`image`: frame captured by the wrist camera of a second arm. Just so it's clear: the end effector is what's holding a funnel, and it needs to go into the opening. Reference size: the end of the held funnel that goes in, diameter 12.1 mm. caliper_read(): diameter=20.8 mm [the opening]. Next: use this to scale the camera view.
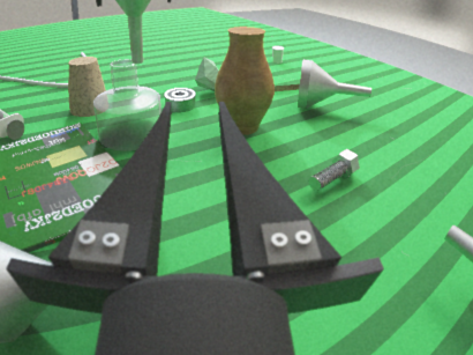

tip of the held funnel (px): (137, 62)
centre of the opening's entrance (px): (123, 62)
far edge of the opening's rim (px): (123, 59)
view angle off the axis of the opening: 73°
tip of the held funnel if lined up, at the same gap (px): (122, 57)
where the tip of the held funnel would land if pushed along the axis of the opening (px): (138, 68)
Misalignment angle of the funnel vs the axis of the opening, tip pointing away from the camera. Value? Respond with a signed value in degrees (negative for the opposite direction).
0
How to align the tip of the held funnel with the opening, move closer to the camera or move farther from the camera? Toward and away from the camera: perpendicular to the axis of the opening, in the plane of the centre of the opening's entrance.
farther
